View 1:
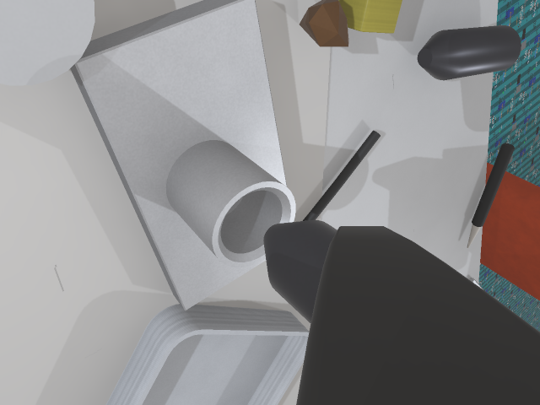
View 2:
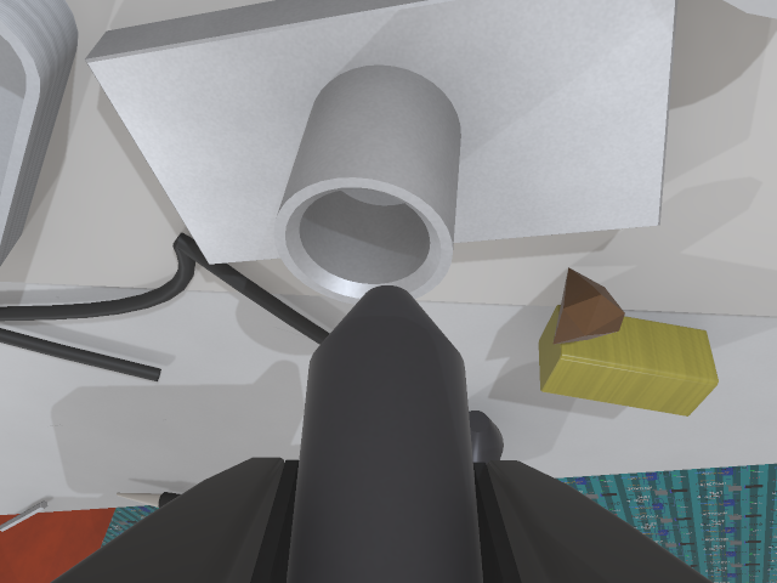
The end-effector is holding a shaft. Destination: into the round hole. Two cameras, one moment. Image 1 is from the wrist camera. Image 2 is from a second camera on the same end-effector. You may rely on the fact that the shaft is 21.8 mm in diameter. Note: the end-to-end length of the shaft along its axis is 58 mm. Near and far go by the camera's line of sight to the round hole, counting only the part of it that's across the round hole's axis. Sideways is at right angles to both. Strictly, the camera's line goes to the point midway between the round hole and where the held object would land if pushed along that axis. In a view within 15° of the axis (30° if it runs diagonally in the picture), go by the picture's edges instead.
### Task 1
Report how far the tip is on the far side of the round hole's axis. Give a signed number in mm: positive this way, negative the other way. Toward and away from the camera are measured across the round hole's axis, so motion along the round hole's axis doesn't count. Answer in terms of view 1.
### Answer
-6
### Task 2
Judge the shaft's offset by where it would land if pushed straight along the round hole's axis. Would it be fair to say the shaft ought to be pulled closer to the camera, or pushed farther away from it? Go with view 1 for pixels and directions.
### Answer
pushed
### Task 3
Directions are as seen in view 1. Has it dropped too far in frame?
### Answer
No
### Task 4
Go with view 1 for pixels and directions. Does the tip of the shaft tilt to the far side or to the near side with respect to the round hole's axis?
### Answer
Far side
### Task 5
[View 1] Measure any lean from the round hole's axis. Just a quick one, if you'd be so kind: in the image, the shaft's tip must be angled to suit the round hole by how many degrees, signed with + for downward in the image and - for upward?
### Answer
-2.7°
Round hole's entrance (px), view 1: [256, 226]
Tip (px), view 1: [275, 236]
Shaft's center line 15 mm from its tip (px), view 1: [308, 262]
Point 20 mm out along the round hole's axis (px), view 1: [295, 261]
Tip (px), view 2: [387, 302]
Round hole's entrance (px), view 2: [362, 248]
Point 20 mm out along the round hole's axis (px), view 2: [344, 342]
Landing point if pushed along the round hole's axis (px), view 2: [397, 240]
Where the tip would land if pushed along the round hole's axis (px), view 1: [249, 212]
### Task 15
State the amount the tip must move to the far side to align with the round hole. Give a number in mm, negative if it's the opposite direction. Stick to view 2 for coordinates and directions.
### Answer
3
